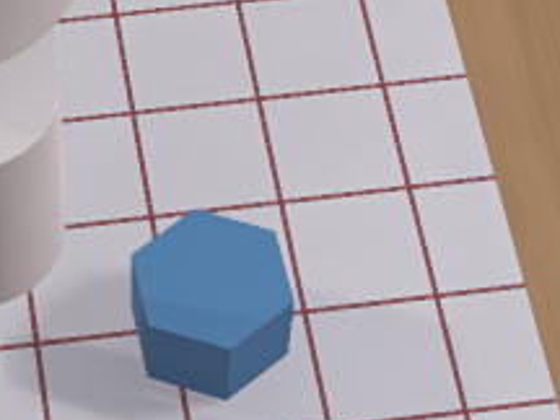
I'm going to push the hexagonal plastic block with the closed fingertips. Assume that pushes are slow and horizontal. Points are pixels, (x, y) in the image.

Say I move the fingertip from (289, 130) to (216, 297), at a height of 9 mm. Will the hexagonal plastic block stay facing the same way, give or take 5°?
Yes.

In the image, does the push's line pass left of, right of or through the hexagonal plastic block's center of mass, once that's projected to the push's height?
Through it

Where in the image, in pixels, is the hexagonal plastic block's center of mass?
(210, 304)
